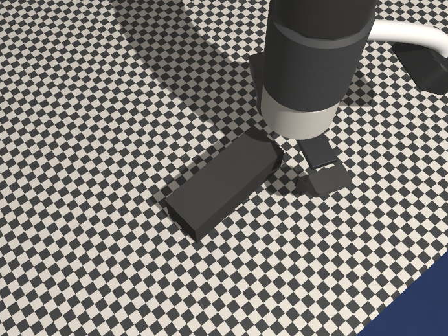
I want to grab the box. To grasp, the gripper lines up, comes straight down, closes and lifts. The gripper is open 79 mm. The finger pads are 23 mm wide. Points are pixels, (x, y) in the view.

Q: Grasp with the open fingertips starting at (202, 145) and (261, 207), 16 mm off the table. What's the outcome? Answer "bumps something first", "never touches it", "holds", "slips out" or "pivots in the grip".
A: holds
